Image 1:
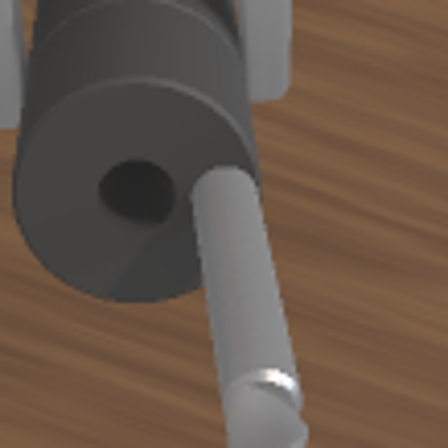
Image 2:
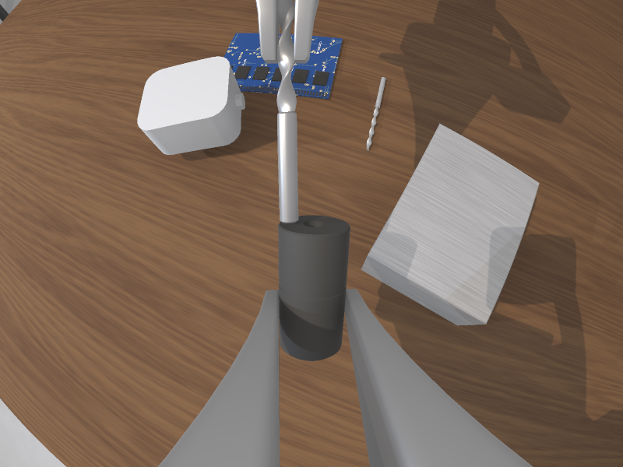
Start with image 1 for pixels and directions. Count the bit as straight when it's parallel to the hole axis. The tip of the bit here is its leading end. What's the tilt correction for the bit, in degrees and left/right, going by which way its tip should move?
2° right
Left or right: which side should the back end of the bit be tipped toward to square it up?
Left
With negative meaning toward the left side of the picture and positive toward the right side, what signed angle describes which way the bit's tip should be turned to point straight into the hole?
+2°
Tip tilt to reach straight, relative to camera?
2° away from the camera.
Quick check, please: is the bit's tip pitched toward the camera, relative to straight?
Yes
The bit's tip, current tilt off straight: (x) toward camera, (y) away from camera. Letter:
x
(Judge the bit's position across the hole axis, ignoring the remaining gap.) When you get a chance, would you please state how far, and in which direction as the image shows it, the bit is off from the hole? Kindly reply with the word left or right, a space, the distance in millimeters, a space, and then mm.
right 7 mm
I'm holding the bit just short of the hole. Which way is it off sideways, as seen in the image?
Right.
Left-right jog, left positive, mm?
7 mm
